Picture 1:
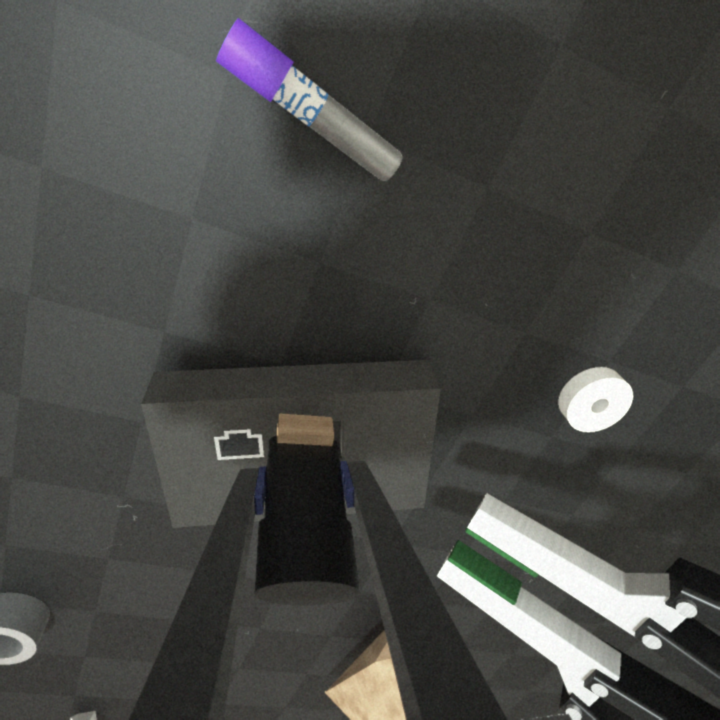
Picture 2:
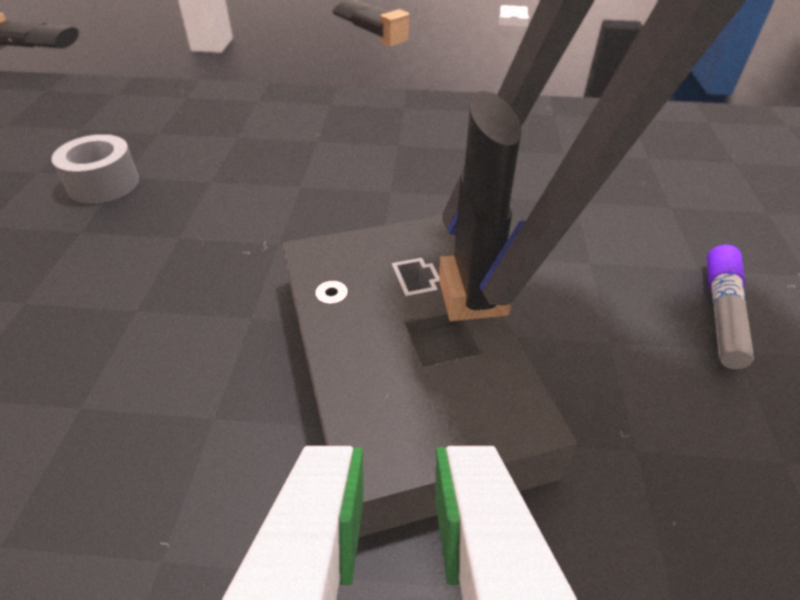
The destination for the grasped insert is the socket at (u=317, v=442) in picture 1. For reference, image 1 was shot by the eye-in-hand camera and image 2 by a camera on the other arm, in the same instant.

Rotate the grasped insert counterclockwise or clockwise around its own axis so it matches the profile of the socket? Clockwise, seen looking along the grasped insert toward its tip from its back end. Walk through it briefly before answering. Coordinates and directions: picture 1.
Across its tip, its midline runs from (277, 432) to (326, 435)
Matched to the socket, that would run from (277, 435) to (326, 432)
So it's rolled about 9° clockwise
=> Counterclockwise

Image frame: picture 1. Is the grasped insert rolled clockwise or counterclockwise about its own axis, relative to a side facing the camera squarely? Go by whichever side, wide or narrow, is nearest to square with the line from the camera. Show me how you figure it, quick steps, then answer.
Across its tip, its midline runs from (277, 432) to (326, 435)
Square to the camera, that would run from (277, 435) to (326, 432)
So it's rolled about 9° clockwise
=> Clockwise

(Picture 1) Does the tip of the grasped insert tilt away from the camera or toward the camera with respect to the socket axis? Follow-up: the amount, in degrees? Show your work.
Tip at (302, 434)
50 mm back along its center line: (308, 586)
If it were straight, that would be at (308, 584)
The difference has a component of 2.5 px away from the camera
At about 2.76 px/mm, that's 2.5 / 2.76 = 0.9 mm
Its back end leans asin(0.9 / 50) = 1° that way, so its tip points toward the camera
=> Toward, 1 degree

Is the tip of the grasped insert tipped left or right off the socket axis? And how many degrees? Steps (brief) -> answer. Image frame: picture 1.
Tip at (302, 434)
50 mm back along its center line: (308, 586)
If it were straight, that would be at (308, 584)
The difference has a component of 0.9 px left
At about 4.6 px/mm, that's 0.9 / 4.6 = 0.2 mm
Its back end leans asin(0.2 / 50) = 0° that way
=> 0 degrees

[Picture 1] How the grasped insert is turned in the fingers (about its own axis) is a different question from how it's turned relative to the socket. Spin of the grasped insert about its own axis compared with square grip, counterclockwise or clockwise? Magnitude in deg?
Clockwise, 9 degrees

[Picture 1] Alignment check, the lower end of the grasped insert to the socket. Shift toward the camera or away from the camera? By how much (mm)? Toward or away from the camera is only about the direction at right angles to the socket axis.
Away, 10.0 mm

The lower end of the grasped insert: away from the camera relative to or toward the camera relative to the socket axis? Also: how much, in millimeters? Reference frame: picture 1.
Toward, 10.0 mm

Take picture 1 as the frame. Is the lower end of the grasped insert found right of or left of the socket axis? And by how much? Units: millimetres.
Left, 4.6 mm

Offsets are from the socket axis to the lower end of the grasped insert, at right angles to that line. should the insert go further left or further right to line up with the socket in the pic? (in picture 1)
further right
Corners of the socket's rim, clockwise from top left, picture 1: (291, 424), (342, 421), (342, 458), (293, 462)
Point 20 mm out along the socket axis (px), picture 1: (321, 488)
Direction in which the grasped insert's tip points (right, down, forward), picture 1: [-0.12, -0.55, 0.83]
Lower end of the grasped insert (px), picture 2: (472, 298)
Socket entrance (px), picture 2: (441, 336)
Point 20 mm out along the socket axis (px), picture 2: (447, 282)
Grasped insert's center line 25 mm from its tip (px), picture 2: (481, 222)
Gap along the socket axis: 7.2 mm
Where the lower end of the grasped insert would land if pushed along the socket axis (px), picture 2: (469, 316)
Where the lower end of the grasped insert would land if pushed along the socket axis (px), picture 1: (301, 419)

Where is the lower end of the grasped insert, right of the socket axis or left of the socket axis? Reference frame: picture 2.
Right
